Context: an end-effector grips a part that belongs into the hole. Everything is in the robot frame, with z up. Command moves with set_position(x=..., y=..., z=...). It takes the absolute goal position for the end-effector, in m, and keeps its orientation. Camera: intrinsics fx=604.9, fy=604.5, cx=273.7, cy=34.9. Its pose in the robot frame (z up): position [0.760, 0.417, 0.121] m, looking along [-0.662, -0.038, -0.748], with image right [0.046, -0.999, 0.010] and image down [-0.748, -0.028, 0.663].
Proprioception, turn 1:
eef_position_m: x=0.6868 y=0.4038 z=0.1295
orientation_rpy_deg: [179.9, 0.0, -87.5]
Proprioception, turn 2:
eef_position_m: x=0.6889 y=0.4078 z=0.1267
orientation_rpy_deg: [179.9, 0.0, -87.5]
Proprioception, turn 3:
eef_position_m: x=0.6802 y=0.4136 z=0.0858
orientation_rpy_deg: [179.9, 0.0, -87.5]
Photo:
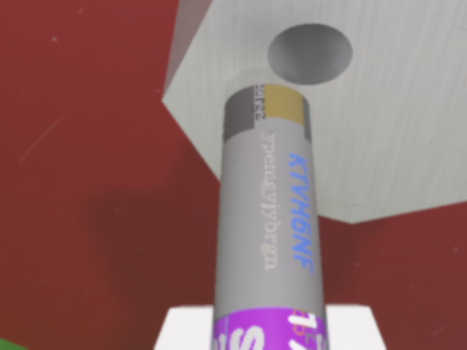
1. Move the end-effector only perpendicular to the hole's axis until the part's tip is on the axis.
set_position(x=0.6819, y=0.4060, z=0.0858)
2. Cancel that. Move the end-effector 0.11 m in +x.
set_position(x=0.7902, y=0.4136, z=0.0858)
